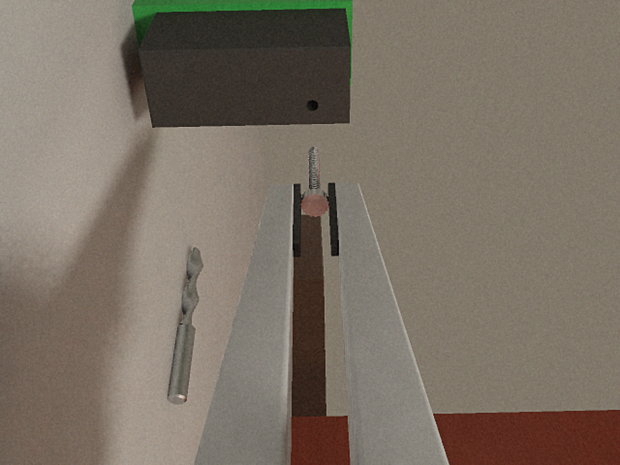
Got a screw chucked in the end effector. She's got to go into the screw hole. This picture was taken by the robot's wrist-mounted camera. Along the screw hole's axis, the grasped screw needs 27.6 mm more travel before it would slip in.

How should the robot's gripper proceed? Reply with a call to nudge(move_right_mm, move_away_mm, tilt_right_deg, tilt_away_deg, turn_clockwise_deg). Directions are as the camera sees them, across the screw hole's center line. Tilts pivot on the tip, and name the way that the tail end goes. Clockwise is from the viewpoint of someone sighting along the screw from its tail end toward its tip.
nudge(0.0, 0.3, 0, 0, 0)
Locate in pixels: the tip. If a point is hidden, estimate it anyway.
[313, 150]
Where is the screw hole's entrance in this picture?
[312, 105]
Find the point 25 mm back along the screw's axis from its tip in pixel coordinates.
[314, 201]
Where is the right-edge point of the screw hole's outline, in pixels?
[318, 105]
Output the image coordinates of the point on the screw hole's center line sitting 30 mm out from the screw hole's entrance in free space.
[313, 156]
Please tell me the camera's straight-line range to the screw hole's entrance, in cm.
21.6 cm
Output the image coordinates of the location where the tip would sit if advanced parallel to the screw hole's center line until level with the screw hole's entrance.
[312, 104]
